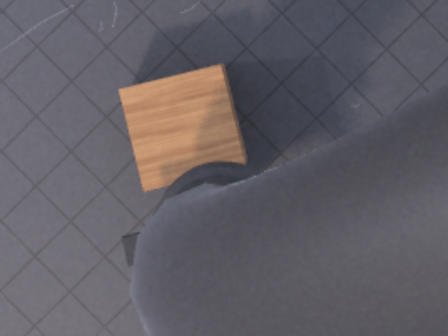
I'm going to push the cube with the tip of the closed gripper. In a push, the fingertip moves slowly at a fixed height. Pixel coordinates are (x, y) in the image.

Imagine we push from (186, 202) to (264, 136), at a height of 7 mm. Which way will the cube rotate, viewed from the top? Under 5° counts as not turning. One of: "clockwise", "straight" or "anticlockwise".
anticlockwise
